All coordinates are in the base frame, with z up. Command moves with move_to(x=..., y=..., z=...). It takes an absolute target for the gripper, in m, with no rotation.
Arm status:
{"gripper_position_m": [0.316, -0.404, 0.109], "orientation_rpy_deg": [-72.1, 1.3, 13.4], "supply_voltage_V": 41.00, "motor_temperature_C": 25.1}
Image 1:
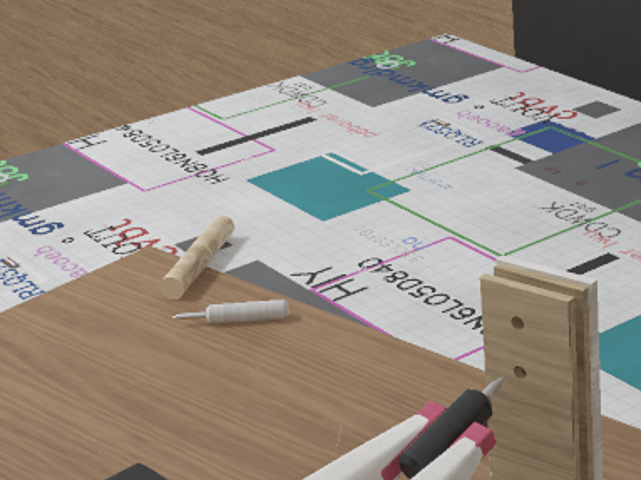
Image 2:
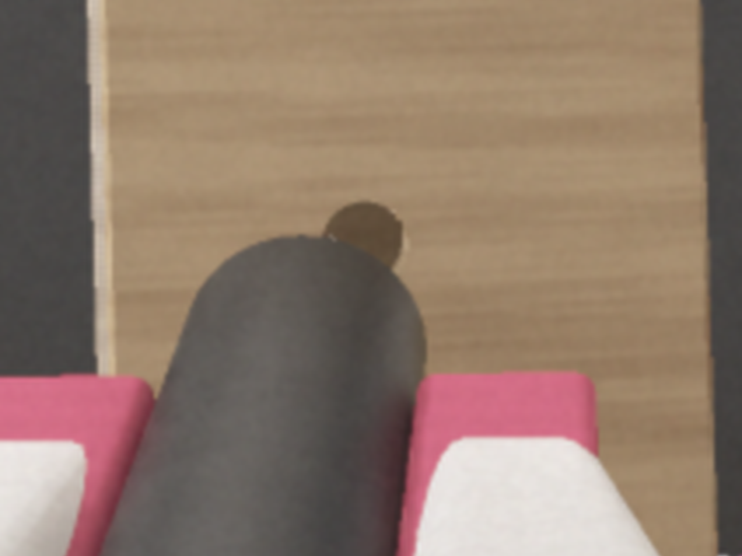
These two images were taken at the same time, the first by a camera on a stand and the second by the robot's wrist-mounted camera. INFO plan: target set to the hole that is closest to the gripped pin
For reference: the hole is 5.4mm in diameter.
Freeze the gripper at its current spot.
move_to(x=0.316, y=-0.404, z=0.109)
